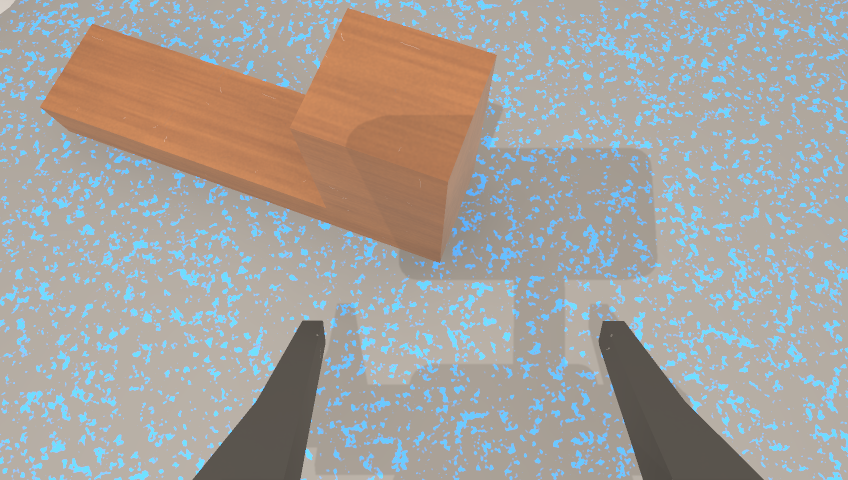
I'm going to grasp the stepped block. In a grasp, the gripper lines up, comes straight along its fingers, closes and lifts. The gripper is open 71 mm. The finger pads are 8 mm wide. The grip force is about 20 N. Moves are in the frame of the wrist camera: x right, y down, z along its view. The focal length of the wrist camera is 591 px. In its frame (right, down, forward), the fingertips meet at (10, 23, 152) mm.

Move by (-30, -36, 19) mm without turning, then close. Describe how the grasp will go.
It's held firmly, and lifts cleanly.
